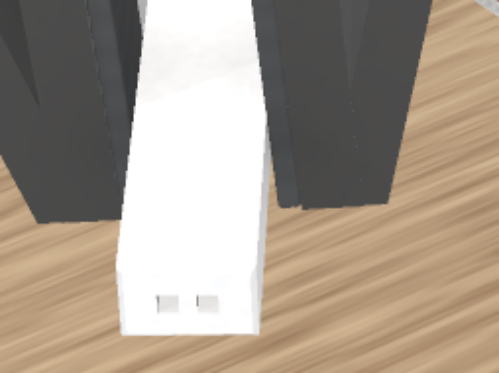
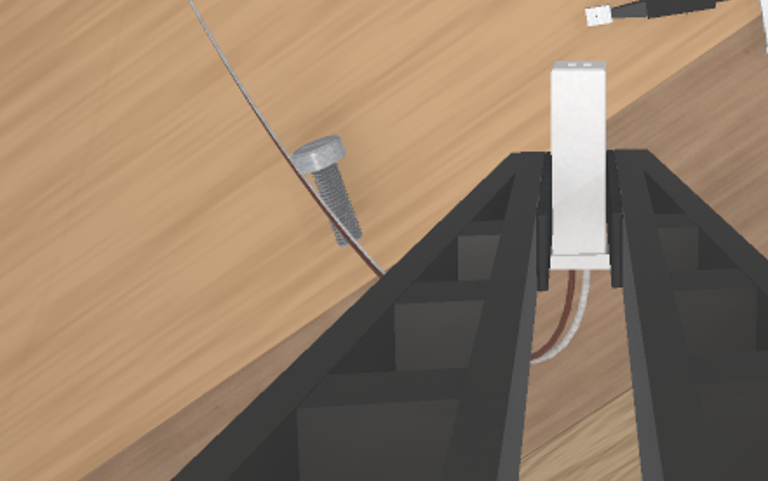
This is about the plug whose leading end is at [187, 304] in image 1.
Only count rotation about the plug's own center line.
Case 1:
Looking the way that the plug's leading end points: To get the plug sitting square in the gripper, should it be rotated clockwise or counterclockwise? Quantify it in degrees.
clockwise, 4°
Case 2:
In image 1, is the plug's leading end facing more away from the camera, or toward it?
toward
